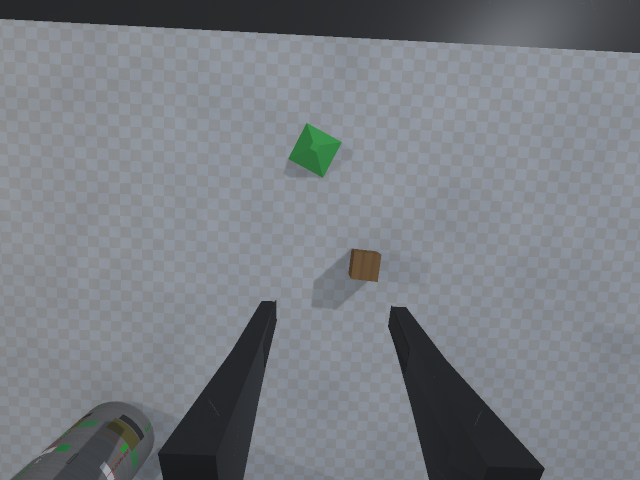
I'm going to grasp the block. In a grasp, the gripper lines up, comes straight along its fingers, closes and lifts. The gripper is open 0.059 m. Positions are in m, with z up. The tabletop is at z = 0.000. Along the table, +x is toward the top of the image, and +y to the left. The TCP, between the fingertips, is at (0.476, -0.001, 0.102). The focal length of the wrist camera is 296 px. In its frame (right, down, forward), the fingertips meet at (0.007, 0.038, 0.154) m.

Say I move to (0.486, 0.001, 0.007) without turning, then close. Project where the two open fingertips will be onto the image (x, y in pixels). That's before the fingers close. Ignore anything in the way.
(290, 261) and (360, 264)

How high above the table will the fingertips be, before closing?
0.007 m

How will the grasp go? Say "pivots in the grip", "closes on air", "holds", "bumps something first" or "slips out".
bumps something first

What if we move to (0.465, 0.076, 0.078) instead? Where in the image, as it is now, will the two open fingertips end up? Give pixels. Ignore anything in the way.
(154, 315) and (252, 320)

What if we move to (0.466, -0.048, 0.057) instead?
(354, 303) and (441, 307)

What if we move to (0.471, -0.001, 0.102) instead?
(276, 320) and (389, 325)

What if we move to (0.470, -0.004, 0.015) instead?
(295, 283) and (367, 286)
